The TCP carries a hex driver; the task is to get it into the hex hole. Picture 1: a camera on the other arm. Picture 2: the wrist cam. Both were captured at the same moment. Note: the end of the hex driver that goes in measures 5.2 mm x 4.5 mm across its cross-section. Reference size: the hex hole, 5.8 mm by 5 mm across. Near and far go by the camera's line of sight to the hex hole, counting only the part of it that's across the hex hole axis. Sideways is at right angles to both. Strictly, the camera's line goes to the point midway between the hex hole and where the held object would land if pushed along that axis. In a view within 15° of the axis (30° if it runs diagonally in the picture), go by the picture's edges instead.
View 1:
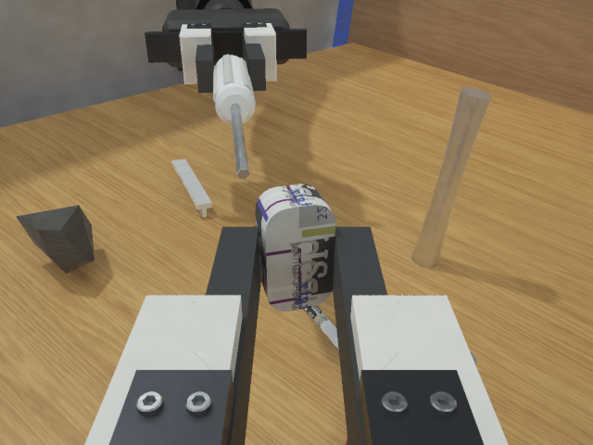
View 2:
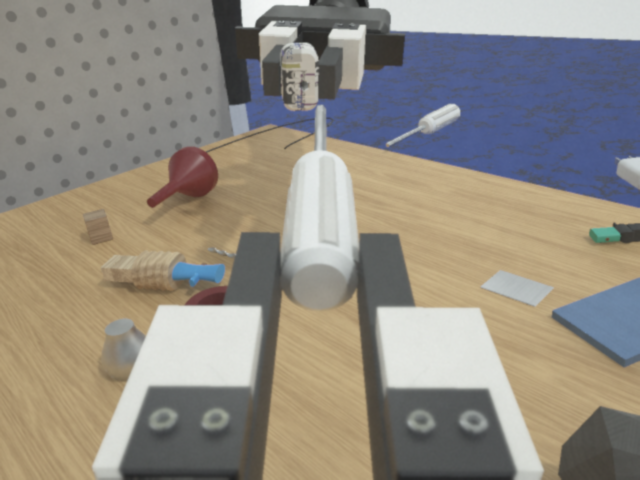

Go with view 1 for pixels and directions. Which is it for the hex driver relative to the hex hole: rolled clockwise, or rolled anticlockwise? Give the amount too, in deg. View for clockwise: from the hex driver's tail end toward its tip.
clockwise, 22°
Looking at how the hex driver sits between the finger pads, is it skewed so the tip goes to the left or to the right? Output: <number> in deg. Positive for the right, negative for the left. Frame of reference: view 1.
0
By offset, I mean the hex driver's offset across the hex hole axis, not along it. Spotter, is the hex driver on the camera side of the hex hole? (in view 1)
Yes
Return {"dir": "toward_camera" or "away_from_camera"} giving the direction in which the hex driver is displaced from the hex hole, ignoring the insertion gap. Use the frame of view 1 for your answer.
{"dir": "toward_camera"}
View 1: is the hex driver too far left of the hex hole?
yes
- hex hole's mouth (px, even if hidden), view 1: (281, 240)
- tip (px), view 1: (243, 174)
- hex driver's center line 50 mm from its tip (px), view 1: (237, 127)
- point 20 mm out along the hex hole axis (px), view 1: (267, 211)
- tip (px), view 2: (320, 109)
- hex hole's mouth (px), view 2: (303, 85)
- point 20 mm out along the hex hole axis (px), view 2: (307, 96)
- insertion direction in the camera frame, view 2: [-0.13, -0.53, 0.84]
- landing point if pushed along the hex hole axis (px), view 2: (309, 80)
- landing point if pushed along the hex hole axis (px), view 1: (270, 234)
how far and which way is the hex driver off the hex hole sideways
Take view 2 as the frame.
4 mm right
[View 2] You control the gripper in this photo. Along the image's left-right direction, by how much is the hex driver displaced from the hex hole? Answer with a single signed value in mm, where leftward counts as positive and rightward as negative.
-4 mm
